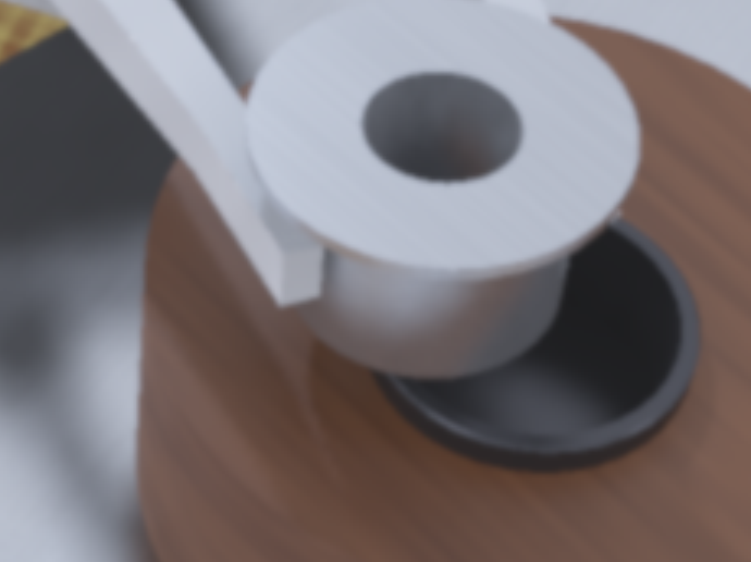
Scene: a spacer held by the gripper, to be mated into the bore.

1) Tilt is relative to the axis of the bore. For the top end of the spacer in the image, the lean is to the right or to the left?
left
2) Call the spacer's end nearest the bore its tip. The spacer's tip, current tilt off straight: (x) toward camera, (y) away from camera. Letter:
x
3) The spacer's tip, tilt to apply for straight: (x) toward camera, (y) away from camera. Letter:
y
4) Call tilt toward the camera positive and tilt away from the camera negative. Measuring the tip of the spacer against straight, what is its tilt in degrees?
+3°
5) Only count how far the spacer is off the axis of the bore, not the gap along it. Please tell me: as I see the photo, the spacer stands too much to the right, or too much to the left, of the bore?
Too much to the left
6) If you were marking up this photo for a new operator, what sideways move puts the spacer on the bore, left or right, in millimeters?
Right, 16.4 mm
